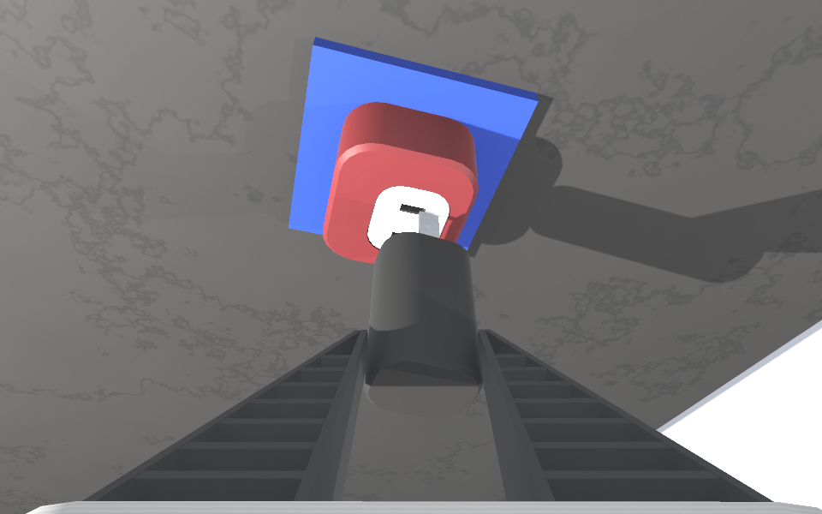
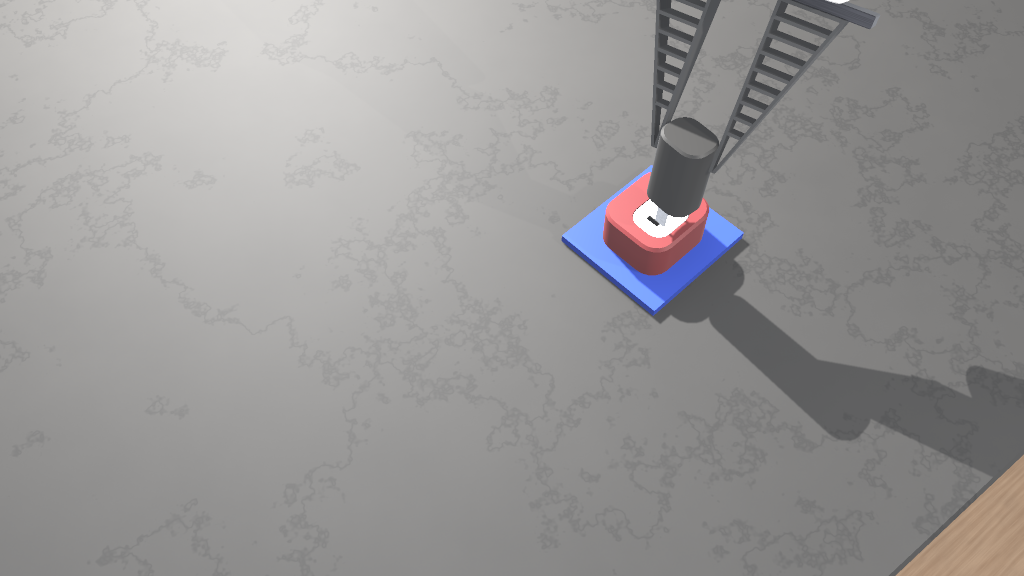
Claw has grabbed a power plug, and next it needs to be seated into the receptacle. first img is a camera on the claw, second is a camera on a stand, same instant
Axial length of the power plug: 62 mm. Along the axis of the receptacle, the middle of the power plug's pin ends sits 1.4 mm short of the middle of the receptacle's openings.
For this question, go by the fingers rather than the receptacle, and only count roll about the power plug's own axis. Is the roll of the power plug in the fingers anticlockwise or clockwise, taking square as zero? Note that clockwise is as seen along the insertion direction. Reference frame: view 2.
Clockwise
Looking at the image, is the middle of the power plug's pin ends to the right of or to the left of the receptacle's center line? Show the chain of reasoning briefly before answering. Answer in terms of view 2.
Tip at [668, 217], receptacle at [661, 214]
Gap along the axis ≈ 1.4 mm
Pushed straight in, it lands at [667, 219]
Its miss has a component of 7.6 px to the right
Scale that way ≈ 1.85 px/mm
Offset = 7.6 / 1.85 = 4.1 mm
Answer: Right
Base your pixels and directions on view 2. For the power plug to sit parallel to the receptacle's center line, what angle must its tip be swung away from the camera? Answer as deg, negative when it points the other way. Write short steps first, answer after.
If it were straight, the power plug would be seen about 39° from end-on
It's seen about 42° from end-on
Its rear end leans 42 - 39 = 3° further from the camera, so its tip points nearer to the camera
Answer: 3
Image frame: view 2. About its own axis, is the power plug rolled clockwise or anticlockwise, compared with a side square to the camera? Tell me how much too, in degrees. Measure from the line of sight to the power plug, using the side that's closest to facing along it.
Clockwise, 34°
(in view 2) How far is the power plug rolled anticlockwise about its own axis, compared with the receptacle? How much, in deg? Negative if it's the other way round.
-4
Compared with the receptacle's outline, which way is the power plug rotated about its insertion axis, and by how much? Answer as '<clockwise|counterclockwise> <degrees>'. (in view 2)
clockwise 4
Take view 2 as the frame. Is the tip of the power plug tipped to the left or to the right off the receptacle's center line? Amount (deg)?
Left, 2°
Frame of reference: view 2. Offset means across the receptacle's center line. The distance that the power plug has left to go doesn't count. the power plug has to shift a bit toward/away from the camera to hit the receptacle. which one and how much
away, 2.3 mm
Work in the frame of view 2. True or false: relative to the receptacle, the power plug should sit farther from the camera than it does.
True
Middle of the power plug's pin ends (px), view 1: [421, 229]
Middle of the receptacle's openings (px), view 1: [407, 223]
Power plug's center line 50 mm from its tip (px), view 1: [422, 353]
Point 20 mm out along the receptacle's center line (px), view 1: [405, 269]
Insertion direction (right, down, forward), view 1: [0.03, -0.73, 0.68]
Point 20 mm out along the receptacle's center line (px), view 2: [665, 191]
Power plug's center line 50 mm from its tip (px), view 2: [685, 152]
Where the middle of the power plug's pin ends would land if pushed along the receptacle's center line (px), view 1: [421, 226]
